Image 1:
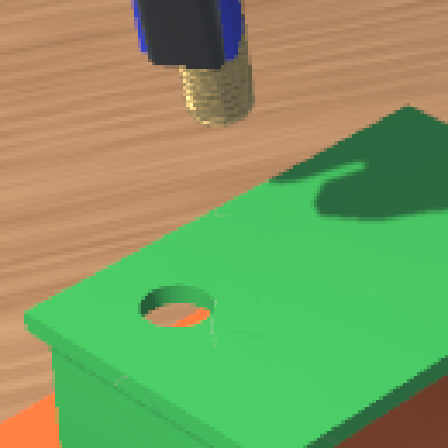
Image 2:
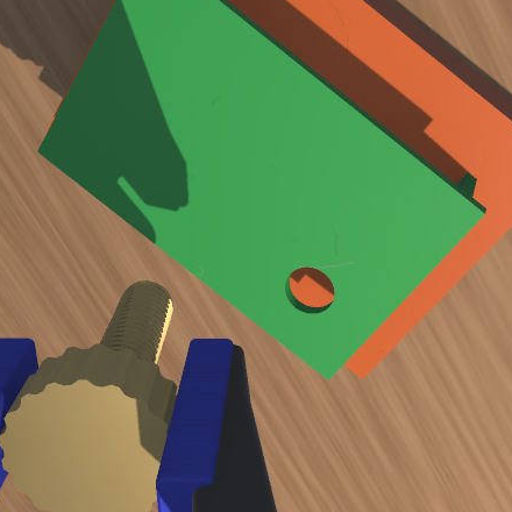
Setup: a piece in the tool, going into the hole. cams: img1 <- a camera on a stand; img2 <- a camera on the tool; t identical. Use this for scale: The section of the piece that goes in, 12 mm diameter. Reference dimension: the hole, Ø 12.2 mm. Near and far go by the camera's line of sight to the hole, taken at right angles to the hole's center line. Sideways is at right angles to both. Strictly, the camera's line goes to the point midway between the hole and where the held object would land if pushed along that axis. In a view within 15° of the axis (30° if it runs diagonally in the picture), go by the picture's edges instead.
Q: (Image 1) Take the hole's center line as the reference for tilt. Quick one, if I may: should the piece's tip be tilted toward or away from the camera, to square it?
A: Toward

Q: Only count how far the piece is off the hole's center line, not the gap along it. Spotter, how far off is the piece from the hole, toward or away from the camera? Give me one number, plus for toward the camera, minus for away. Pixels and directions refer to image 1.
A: -31.5 mm

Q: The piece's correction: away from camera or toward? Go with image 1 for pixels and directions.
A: Toward the camera.

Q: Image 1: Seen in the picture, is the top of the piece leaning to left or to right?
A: left

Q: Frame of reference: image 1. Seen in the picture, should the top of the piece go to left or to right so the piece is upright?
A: right

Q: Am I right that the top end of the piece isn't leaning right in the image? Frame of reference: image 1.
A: Yes

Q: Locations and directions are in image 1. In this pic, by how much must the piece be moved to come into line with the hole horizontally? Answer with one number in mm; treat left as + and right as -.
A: +8.8 mm

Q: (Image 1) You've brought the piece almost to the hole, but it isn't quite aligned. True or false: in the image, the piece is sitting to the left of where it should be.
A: False
